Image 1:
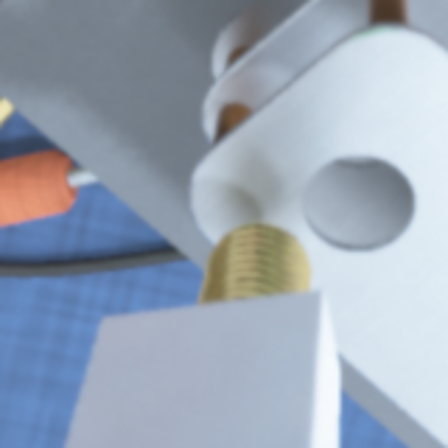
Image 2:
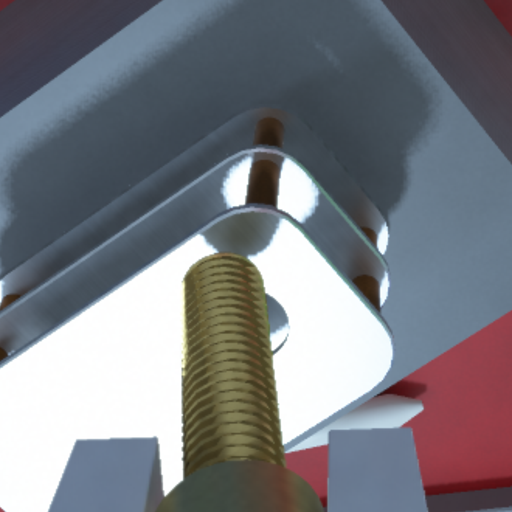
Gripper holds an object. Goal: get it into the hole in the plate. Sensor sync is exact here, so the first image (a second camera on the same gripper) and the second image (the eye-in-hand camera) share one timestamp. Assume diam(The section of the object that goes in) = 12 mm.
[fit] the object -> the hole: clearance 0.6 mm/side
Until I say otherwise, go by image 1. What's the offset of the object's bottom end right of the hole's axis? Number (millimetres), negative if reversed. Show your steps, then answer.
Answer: Leading end at (259, 267), hole at (359, 204)
Gap along the axis ≈ 7.2 mm
Pushed straight in, it lands at (263, 230)
Its miss has a component of 94.2 px left
Scale that way ≈ 8.62 px/mm
Offset = 94.2 / 8.62 = 10.9 mm
Answer: -10.9
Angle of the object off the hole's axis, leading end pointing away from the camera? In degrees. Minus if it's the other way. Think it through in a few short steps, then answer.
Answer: If it were straight, the object would be seen about 36° from end-on
It's seen about 29° from end-on
Its back end leans 36 - 29 = 7° toward the camera, so its leading end points away from the camera
Answer: 7
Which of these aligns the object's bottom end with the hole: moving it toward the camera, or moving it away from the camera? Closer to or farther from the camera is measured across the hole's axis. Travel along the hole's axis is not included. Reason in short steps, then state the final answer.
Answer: Image 1: leading end at (259, 267), hole at (359, 204)
Image 2: leading end at (222, 287), hole at (244, 326)
Let g be the gap along the axis, d the offset away from image 1's camera, and s the offset to the right in image 1
s ≈ -10.9 mm
In image 1 it looks 7.0 mm out along the axis: 0.55 g + 0.83 d + 0.04 s = 7.0
In image 2 it looks -3.7 mm across the axis (right is positive): -1.0 d - 0.04 s = -3.7
Solving: g = 7.3 mm, d = 4.1 mm
Answer: Toward
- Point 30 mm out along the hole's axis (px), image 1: (357, 376)
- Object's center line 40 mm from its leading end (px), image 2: (235, 487)
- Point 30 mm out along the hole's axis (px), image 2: (228, 468)
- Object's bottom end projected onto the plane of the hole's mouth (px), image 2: (226, 258)
